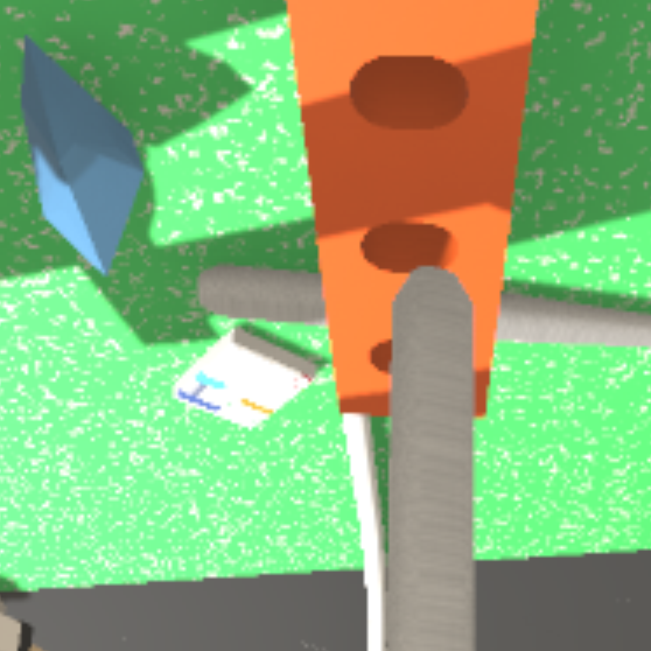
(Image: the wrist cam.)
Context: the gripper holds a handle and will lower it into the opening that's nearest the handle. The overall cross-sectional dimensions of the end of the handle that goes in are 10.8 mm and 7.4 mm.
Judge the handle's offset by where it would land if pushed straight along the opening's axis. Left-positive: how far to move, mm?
3 mm

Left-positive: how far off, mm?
-3 mm

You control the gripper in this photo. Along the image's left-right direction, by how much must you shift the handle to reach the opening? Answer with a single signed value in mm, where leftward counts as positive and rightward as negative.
+3 mm

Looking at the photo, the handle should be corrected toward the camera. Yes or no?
No

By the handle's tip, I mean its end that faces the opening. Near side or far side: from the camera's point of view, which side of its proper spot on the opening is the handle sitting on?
Near side

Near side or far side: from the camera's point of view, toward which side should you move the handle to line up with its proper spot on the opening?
Far side

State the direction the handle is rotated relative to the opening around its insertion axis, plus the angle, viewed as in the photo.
clockwise, 22°

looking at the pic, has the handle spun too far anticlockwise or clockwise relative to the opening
clockwise

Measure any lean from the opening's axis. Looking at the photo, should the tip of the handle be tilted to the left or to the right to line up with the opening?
To the right.

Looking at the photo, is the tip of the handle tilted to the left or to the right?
To the left.

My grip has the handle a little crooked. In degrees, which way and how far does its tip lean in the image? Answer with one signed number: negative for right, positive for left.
2°
